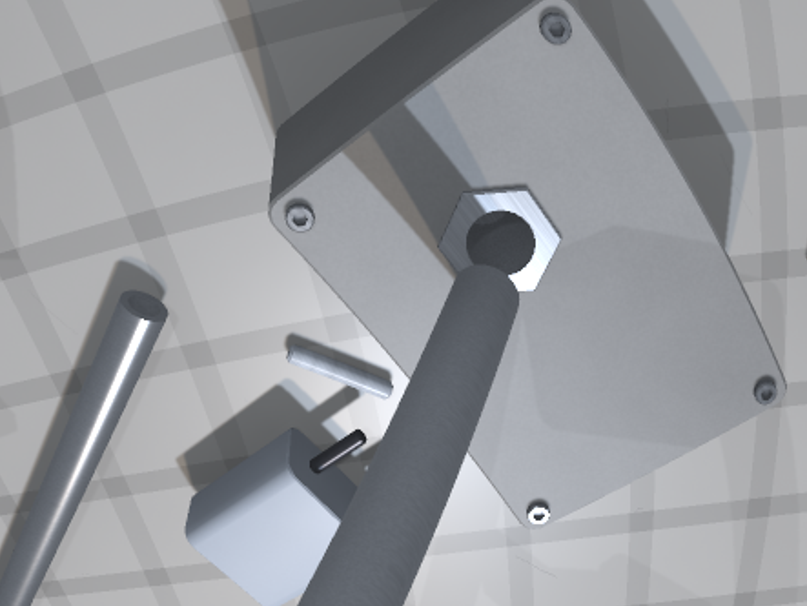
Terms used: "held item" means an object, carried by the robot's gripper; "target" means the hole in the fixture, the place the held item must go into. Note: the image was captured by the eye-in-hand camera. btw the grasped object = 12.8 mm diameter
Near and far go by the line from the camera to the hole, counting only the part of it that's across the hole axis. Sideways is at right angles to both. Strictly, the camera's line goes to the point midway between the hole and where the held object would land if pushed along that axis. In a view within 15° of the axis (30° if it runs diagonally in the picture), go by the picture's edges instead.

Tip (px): (486, 294)
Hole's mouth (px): (500, 243)
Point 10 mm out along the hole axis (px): (510, 268)
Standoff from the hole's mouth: 0.54 cm
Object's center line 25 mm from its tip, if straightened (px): (506, 368)
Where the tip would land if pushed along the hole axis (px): (482, 281)
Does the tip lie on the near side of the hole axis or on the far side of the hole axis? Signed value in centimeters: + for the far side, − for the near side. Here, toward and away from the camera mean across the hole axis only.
0.62
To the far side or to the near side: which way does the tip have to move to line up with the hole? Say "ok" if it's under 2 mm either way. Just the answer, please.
Near side
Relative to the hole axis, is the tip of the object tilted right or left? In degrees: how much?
21.4° right
